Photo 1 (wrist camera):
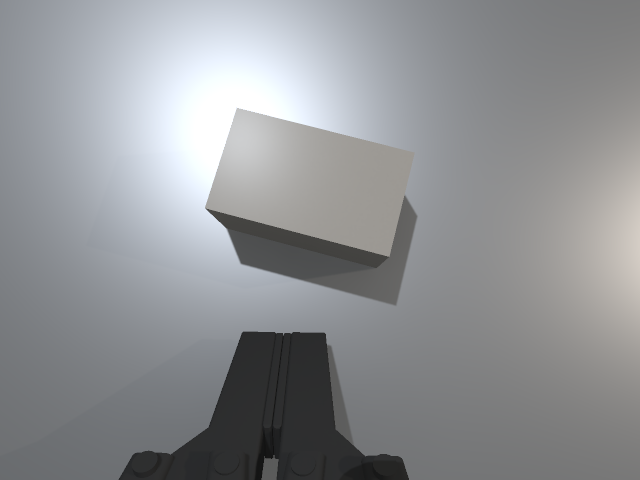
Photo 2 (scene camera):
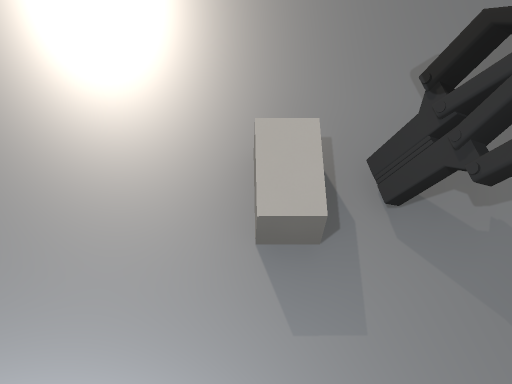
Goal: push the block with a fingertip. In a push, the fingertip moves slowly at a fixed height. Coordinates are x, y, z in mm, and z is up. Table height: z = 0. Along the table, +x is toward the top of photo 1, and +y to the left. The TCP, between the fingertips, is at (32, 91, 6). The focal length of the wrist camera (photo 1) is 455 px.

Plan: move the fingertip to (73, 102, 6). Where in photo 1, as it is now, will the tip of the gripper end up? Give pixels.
(248, 201)

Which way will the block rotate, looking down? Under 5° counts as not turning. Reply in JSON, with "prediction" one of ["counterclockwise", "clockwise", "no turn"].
{"prediction": "clockwise"}

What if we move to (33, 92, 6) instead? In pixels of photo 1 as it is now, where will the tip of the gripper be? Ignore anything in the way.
(280, 344)
